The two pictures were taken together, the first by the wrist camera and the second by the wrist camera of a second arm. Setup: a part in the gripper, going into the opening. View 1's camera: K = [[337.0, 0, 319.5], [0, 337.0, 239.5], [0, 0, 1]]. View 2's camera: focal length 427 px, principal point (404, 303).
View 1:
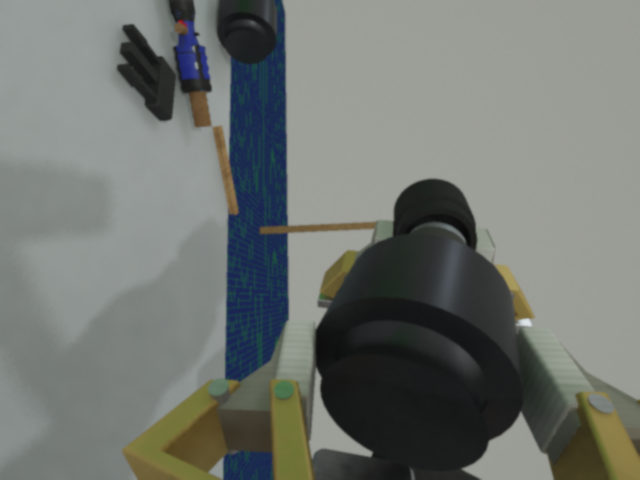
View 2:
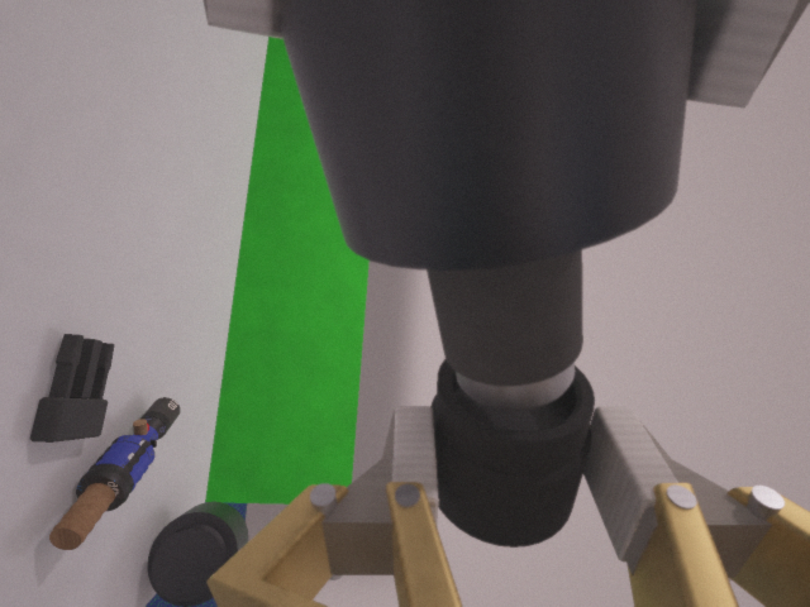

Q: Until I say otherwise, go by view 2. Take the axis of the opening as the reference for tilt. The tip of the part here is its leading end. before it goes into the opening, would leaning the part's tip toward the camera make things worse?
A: no

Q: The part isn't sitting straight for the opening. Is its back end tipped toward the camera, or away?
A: Toward

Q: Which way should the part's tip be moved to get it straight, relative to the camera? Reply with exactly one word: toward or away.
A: toward

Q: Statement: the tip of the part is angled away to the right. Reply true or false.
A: true

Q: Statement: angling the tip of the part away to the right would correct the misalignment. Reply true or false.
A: false

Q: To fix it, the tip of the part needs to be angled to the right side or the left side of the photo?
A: It needs to be angled to the left side.
